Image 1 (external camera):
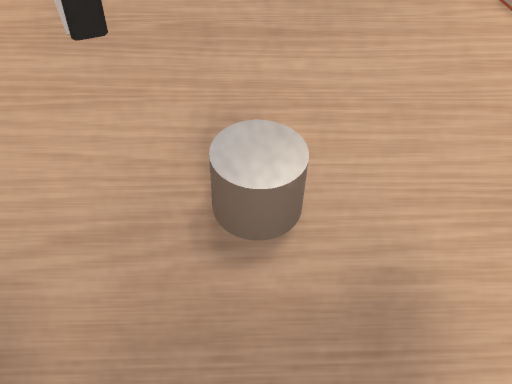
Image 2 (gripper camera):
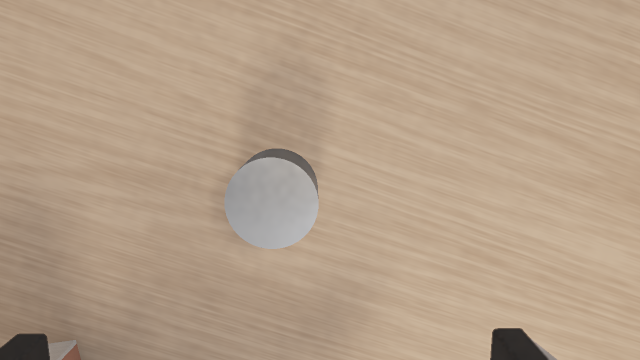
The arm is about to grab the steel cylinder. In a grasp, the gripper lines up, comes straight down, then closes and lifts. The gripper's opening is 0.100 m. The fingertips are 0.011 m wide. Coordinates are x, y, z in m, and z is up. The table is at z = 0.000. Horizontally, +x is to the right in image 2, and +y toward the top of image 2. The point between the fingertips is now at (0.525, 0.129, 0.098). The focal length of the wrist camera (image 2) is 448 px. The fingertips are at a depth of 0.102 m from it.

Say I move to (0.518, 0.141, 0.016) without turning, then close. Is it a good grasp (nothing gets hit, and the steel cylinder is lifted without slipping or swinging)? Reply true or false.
true

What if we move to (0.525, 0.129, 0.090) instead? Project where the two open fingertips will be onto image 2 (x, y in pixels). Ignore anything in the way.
(70, 341) and (477, 337)

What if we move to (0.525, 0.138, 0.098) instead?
(47, 324) and (492, 319)

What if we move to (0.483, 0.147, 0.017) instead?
(57, 201) and (311, 199)
